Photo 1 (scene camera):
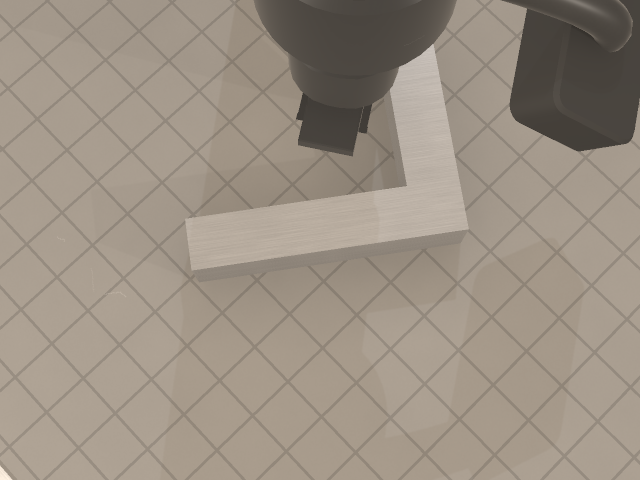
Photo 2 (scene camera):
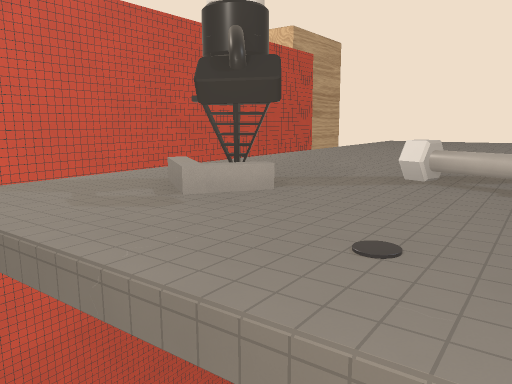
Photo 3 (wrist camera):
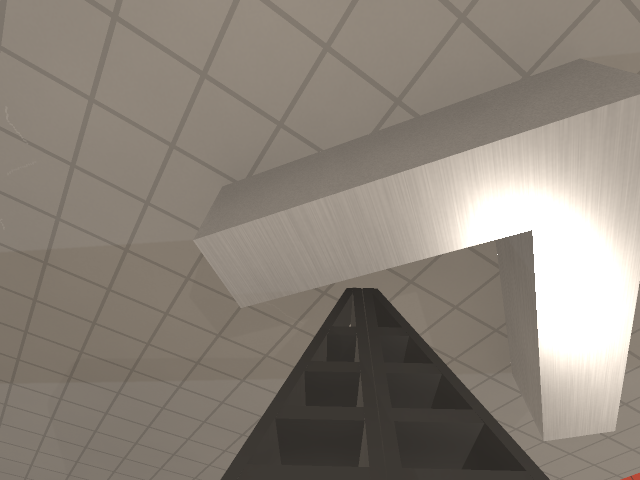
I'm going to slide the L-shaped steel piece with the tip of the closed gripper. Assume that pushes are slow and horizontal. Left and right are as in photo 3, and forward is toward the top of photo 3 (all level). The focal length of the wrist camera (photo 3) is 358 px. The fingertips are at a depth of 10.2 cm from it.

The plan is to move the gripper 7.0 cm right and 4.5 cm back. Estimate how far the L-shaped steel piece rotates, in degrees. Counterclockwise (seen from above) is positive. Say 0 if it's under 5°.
11

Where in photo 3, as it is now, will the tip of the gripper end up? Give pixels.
(550, 397)
